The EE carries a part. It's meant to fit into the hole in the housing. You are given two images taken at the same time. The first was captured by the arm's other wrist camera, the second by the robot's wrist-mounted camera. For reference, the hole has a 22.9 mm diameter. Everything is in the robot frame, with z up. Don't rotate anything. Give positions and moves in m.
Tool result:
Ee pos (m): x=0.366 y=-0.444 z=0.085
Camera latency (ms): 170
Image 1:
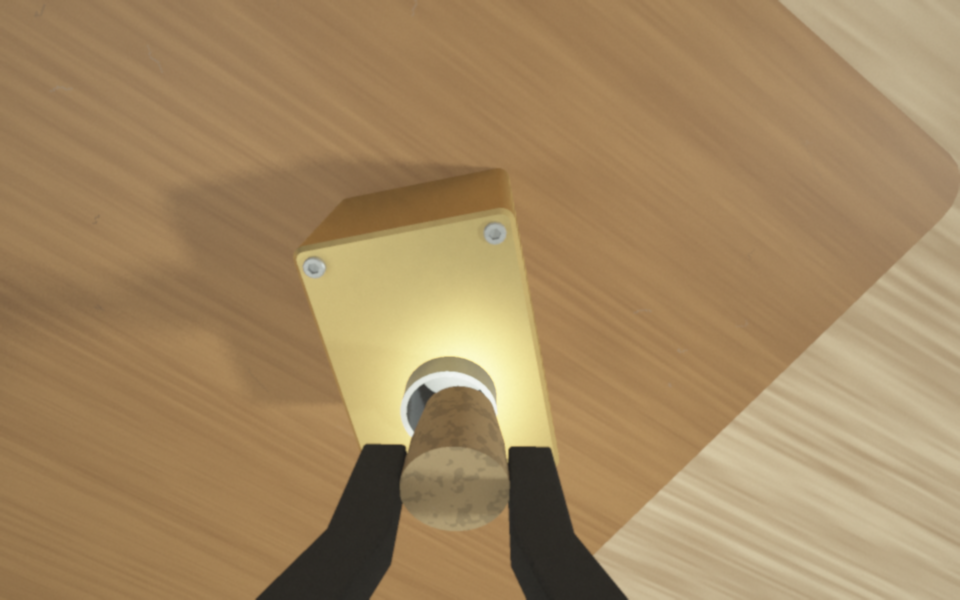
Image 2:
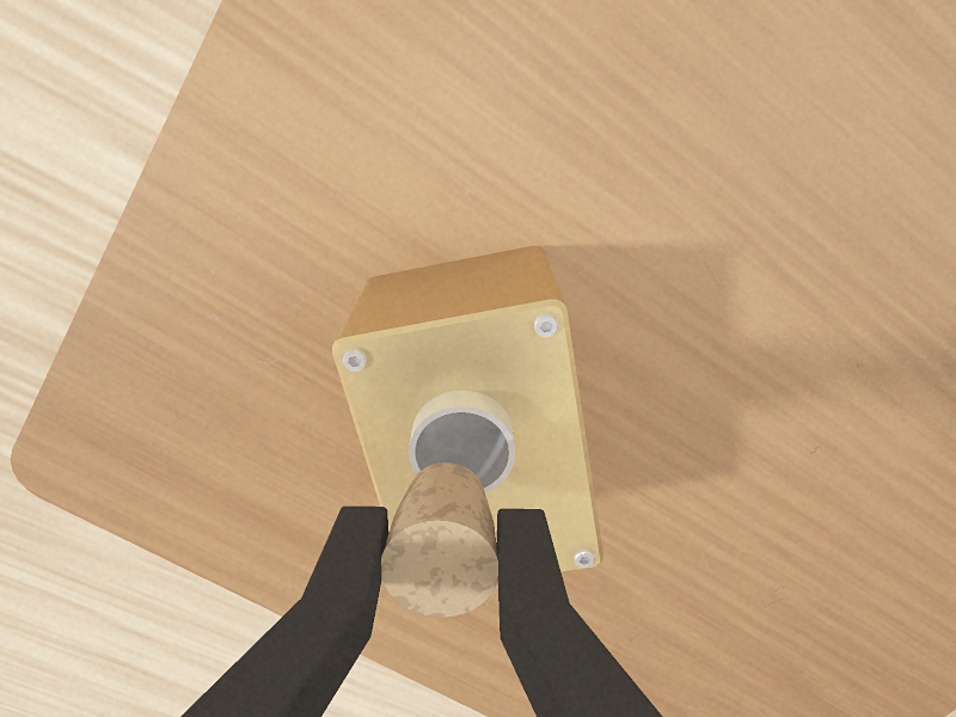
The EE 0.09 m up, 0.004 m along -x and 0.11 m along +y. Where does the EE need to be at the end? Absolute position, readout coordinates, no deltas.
x=0.362 y=-0.334 z=0.175
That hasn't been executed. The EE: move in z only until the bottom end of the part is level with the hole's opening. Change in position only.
x=0.000 y=0.000 z=-0.009
